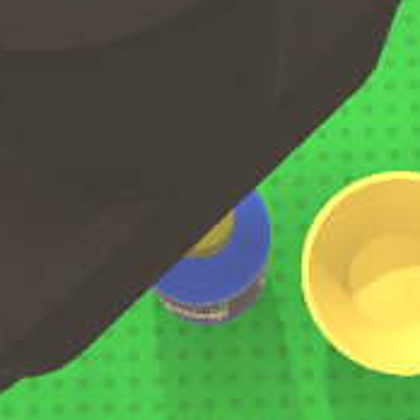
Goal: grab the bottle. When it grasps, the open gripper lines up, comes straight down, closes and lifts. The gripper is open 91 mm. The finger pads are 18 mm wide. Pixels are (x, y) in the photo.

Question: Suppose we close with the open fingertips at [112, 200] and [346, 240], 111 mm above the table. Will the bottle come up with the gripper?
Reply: Yes
